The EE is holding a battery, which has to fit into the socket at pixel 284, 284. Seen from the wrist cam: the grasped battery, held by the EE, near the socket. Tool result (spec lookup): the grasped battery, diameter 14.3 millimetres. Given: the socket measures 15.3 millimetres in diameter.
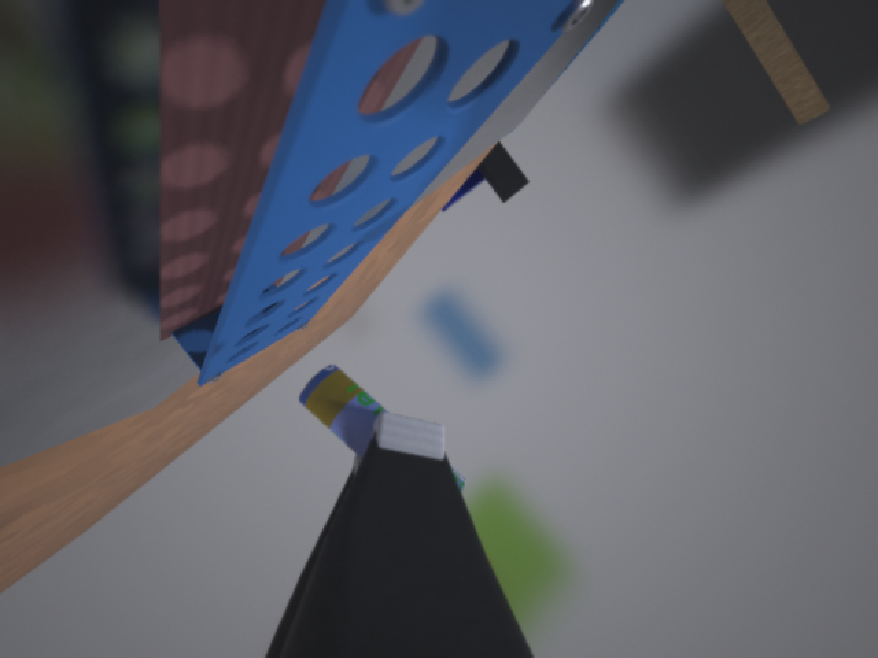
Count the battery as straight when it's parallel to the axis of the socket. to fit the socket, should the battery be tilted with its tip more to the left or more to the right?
right
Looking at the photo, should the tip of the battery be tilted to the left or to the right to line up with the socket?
To the right.
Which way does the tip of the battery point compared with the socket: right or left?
Left
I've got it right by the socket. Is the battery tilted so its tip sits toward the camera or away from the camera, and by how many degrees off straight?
Tip away from the camera, 17°
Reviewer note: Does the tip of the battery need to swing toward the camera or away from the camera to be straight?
The tip needs to swing 17° toward the camera.
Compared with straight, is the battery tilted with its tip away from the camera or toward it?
It's tilted with its tip away from the camera.
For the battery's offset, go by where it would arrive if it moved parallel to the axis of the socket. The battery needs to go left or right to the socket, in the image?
Right
